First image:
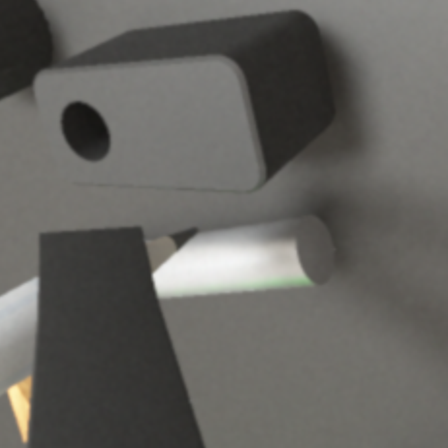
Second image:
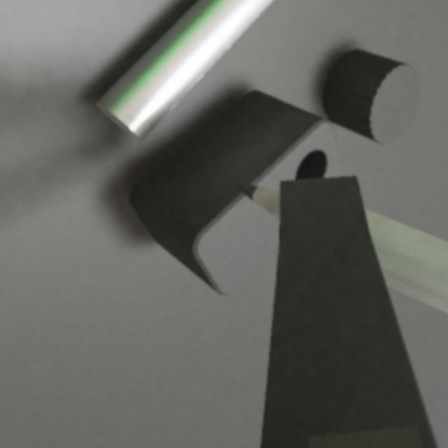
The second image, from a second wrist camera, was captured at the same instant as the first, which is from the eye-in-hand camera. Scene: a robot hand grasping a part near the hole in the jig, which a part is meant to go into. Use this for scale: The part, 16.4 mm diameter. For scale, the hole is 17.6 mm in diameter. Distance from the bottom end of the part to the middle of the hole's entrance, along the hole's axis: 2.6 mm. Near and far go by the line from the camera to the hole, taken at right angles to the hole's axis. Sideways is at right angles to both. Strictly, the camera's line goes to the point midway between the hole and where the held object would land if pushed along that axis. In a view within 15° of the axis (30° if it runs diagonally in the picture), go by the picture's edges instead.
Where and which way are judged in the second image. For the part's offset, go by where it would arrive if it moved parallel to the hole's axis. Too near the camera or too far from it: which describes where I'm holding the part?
Too near the camera.

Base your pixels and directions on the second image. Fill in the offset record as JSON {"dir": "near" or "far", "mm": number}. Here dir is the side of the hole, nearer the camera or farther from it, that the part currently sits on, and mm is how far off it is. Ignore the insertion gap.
{"dir": "near", "mm": 36}

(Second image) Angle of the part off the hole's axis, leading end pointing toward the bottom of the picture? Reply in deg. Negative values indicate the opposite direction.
+6

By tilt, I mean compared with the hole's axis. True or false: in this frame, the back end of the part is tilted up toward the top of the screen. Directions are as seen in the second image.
True

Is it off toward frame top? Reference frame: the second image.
No

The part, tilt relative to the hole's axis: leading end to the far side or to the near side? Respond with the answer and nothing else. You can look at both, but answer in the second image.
Near side

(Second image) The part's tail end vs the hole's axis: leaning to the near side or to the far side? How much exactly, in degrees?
7 degrees to the far side
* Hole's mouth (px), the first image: [85, 131]
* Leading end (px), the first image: [196, 229]
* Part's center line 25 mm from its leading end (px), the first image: [122, 272]
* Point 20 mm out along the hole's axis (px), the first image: [33, 161]
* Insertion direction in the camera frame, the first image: [0.60, -0.33, 0.73]
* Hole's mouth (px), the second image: [311, 171]
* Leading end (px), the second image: [234, 184]
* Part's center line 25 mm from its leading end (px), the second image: [296, 211]
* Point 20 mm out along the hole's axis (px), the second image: [351, 191]
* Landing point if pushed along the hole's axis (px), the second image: [229, 181]
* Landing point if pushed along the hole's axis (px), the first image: [201, 225]

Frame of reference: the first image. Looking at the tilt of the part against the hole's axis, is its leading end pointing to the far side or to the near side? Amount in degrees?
6 degrees to the near side
